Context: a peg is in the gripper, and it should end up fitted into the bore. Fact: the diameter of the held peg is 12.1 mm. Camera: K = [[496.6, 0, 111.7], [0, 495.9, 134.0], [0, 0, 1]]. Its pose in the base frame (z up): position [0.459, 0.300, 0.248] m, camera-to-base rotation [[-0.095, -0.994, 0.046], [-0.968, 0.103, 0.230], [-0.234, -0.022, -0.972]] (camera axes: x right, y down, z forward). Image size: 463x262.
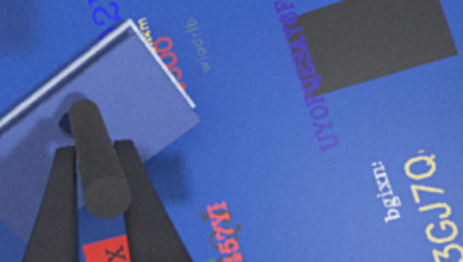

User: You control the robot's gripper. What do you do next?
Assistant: Tilt the peg's tail end 4 degrees to the left, pivoting on its leading end. Shift the peg 4.3 mm to the left and 13.2 mm further from the camera. Then guide it straight in.
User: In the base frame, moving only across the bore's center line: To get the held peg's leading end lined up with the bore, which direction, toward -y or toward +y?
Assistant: +y
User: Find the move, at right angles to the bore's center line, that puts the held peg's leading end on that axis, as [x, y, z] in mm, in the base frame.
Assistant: [-11.5, 7.0, -3.4]
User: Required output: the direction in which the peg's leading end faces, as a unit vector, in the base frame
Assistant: [0.39, 0.31, -0.87]
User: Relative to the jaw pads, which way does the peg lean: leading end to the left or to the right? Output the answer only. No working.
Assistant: left
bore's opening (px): [73, 124]
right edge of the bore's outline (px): [88, 125]
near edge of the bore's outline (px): [74, 110]
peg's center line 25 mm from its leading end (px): [90, 135]
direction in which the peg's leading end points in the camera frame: [-0.13, -0.33, 0.93]
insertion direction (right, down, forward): [-0.06, -0.36, 0.93]
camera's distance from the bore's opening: 22.1 cm
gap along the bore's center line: 23.7 mm
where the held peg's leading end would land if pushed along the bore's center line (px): [84, 96]
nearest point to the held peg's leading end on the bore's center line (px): [73, 144]
